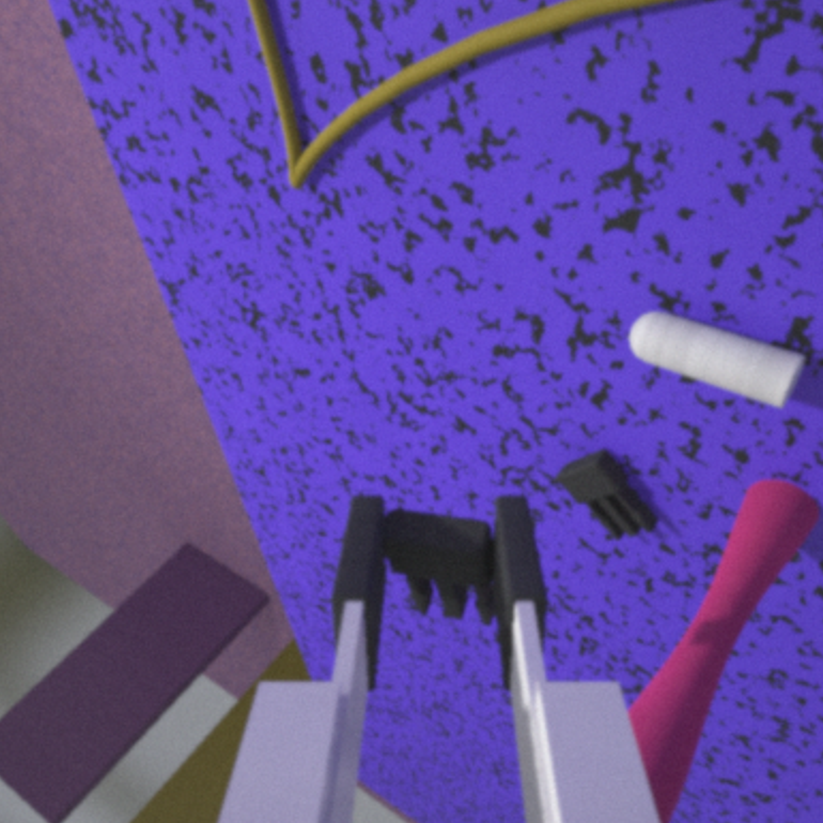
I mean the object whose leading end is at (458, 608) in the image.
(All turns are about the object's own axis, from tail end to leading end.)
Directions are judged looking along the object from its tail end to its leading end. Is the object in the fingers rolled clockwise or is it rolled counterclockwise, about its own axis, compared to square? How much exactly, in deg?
16° clockwise
